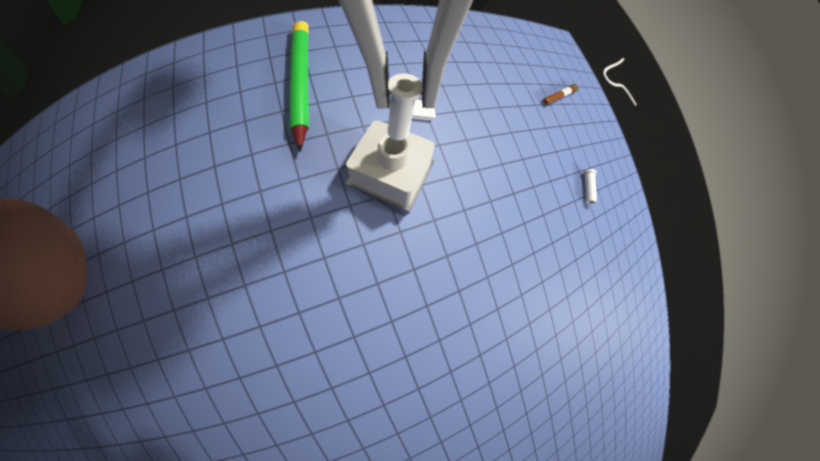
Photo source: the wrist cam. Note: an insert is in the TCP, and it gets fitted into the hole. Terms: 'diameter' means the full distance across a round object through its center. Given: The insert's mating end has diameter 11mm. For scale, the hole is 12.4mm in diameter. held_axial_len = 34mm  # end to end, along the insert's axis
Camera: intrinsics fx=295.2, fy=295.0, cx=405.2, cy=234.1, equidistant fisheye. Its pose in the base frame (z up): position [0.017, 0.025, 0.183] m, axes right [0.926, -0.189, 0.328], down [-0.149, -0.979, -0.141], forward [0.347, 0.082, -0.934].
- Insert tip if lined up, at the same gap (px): (394, 131)
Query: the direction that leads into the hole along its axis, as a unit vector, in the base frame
[0.25, -0.19, -0.95]
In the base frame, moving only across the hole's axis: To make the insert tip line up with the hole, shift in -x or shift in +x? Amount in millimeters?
-x, 1.8 mm
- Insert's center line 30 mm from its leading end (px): (404, 91)
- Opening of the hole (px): (393, 144)
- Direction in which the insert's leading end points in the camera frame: [-0.12, 0.29, 0.95]
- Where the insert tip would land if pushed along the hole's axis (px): (397, 144)
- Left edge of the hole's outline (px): (382, 143)
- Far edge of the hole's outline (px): (394, 135)
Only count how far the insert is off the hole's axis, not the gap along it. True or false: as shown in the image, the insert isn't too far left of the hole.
True
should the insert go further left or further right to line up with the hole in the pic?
further left
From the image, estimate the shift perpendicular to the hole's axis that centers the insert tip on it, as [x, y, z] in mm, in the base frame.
[-1.8, 0.5, -0.6]
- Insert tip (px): (397, 131)
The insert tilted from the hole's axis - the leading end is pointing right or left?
Left
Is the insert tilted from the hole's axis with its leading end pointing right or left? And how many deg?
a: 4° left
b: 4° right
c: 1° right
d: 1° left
a
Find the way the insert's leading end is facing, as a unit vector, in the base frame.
[0.18, -0.18, -0.97]
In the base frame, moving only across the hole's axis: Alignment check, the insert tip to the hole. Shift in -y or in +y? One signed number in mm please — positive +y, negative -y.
0.5
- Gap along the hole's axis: 12.0 mm
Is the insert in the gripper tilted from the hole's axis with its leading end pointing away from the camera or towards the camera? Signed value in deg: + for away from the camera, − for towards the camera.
0
